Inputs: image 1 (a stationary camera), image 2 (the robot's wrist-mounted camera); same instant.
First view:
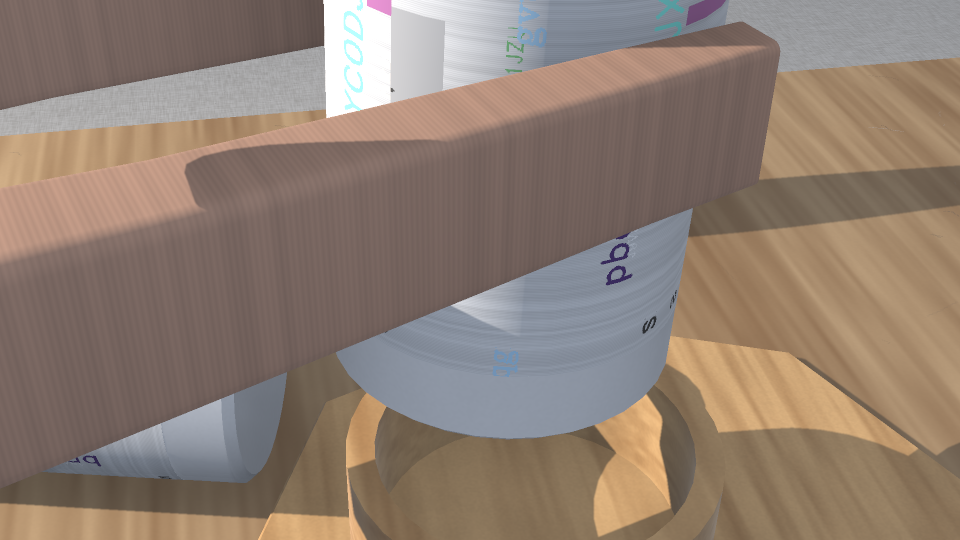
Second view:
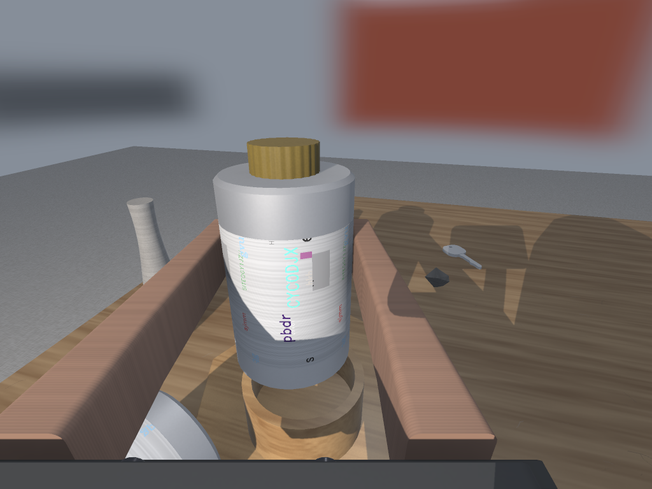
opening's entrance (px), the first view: [534, 442]
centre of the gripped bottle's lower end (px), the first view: [499, 334]
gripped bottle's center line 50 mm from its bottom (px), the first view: [518, 72]
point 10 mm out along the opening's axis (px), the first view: [537, 402]
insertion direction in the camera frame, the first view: [-0.02, 0.82, 0.57]
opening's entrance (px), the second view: [303, 373]
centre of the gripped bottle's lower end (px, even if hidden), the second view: [293, 348]
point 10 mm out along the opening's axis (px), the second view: [303, 360]
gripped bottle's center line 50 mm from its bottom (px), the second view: [289, 265]
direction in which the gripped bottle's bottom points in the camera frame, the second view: [0.00, 0.91, 0.41]
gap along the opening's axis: 25.0 mm
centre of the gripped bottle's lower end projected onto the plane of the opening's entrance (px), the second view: [295, 381]
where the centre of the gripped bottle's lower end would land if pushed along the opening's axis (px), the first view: [495, 439]

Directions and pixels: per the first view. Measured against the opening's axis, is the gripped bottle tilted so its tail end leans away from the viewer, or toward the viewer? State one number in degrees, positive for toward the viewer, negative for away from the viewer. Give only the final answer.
-1

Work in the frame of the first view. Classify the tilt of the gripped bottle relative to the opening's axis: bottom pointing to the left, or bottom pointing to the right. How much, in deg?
left, 2°
